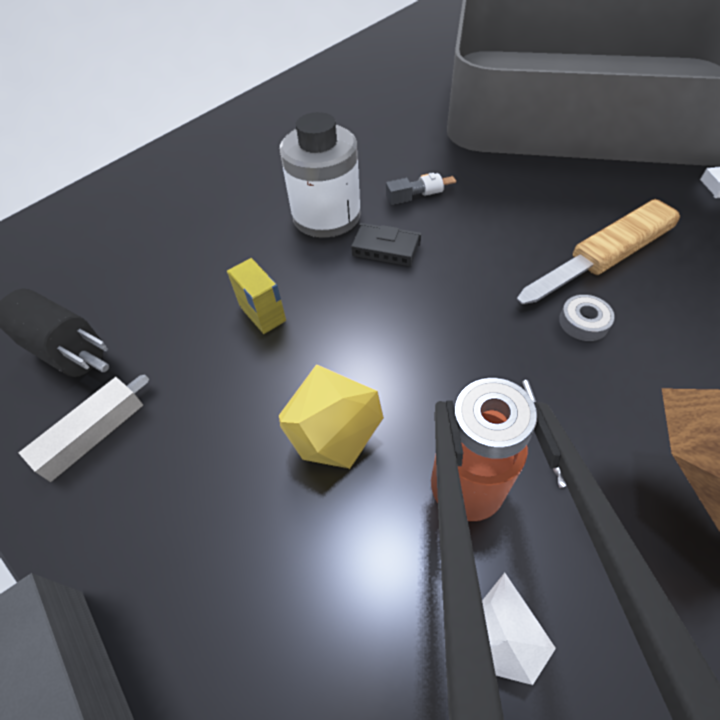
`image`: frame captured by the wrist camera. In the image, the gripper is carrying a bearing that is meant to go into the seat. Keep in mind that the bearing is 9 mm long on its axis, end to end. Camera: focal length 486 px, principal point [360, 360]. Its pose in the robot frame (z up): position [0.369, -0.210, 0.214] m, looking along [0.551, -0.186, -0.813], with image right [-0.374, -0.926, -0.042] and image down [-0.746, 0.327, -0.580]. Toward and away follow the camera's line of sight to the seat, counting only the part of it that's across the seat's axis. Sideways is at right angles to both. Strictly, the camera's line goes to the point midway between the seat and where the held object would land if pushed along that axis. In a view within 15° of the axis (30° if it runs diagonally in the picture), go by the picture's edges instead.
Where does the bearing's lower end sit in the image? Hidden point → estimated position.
[492, 423]
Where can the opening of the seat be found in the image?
[482, 443]
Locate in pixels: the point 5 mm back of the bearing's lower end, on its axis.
[494, 416]
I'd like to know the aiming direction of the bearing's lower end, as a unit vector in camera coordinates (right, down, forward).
[0.12, 0.57, 0.81]
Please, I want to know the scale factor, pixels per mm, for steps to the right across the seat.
2.7
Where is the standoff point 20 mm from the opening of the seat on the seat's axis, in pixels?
[492, 417]
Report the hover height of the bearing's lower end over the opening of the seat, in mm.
20 mm
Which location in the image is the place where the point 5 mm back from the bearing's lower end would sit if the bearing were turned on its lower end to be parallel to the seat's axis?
[495, 416]
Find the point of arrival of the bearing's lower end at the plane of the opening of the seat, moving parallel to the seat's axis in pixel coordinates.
[483, 448]
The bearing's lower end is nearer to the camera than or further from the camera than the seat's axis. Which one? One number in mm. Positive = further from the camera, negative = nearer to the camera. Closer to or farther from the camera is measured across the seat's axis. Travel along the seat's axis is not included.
-2
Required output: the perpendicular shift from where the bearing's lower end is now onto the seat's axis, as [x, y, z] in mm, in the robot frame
[2.0, -1.1, 0.0]
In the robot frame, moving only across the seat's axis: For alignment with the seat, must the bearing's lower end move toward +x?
Yes
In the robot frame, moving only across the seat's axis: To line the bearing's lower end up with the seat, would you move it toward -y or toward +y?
-y
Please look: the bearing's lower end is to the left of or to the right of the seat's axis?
Right
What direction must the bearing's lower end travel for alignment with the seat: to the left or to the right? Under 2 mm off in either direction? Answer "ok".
ok
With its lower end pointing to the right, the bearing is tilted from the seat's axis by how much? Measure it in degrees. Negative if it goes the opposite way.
+4.1
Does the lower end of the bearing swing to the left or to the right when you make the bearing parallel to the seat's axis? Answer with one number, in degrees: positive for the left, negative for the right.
+4.1
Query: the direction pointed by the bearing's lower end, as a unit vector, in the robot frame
[-0.03, -0.08, -1.00]
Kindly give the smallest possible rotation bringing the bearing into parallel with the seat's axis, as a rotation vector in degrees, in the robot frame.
[4, -2, 0]
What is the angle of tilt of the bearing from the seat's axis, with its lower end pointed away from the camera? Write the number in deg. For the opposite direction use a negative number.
+2.2
